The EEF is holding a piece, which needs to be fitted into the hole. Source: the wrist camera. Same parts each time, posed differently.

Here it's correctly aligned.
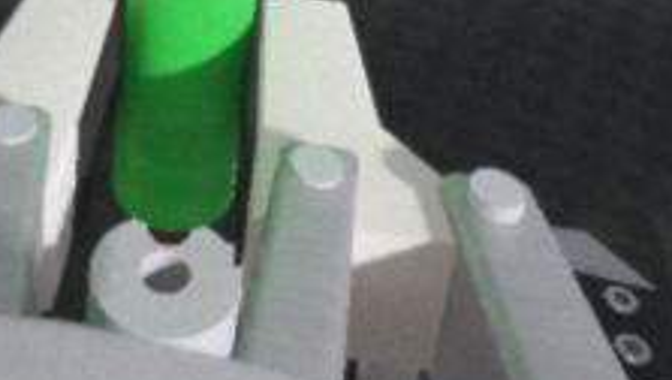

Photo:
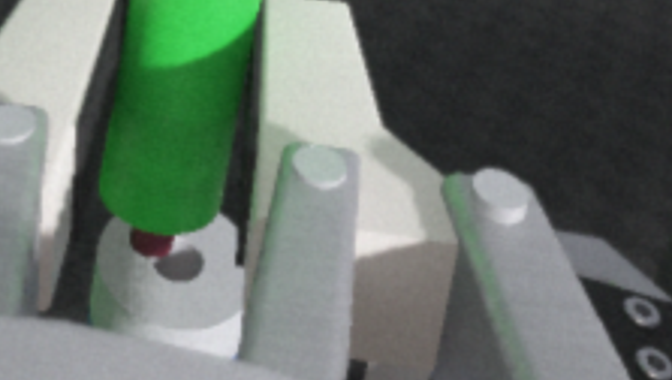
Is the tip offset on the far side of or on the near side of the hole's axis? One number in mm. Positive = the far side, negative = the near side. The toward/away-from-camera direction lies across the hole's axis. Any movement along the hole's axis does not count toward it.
0.9

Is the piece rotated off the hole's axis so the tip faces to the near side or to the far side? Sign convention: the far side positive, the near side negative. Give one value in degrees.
-8.2

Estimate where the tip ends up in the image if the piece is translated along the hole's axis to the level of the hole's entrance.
(150, 246)

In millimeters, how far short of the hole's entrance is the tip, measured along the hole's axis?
0.5 mm

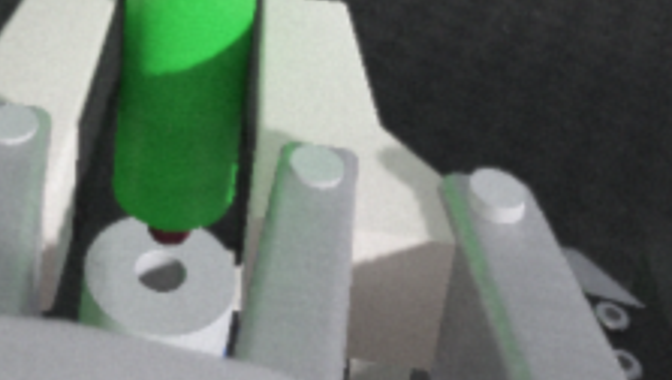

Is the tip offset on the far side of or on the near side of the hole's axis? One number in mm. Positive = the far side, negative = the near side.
0.0

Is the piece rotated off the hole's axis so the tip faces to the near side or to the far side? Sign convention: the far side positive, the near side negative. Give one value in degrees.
2.0

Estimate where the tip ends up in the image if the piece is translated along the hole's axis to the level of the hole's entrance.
(163, 271)

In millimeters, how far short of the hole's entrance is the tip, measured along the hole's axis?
6.4 mm

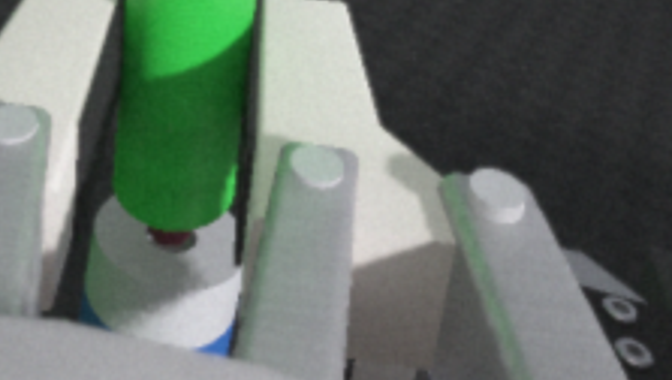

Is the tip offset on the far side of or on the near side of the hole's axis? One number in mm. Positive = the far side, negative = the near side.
-0.1

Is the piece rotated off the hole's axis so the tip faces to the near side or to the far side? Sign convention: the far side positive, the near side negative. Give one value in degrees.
7.6

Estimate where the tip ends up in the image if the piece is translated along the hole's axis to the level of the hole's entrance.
(168, 233)

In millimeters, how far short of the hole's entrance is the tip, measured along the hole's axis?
0.5 mm

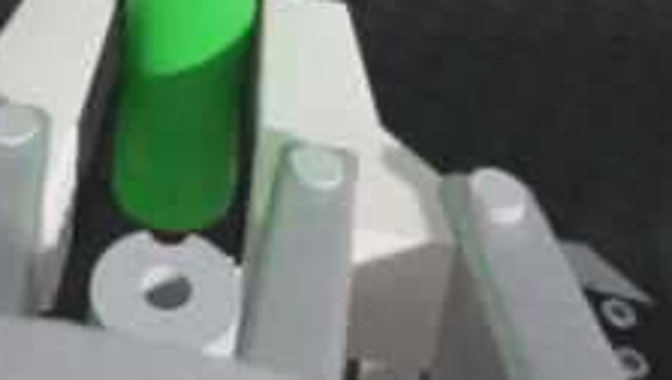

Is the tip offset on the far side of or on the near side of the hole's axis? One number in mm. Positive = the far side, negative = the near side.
-0.1

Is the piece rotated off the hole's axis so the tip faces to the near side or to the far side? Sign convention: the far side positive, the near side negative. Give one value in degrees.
0.0

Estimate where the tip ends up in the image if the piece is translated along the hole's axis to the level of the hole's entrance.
(163, 288)

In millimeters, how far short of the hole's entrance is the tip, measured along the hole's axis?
9.2 mm

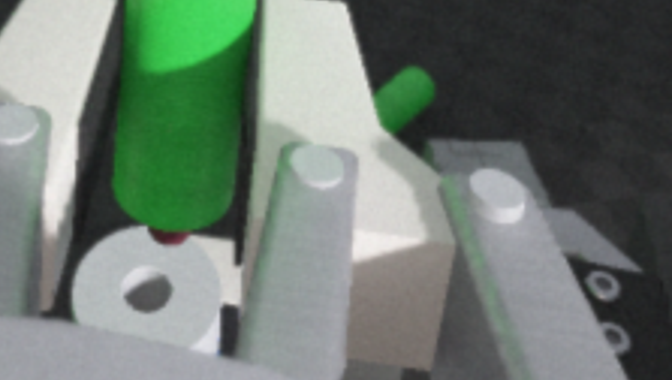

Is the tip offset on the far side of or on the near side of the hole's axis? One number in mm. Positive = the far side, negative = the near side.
-0.3

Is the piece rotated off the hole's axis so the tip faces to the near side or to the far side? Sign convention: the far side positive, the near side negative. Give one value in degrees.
-5.7

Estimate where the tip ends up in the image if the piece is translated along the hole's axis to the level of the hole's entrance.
(168, 291)

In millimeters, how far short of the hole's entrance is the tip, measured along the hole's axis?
10.9 mm
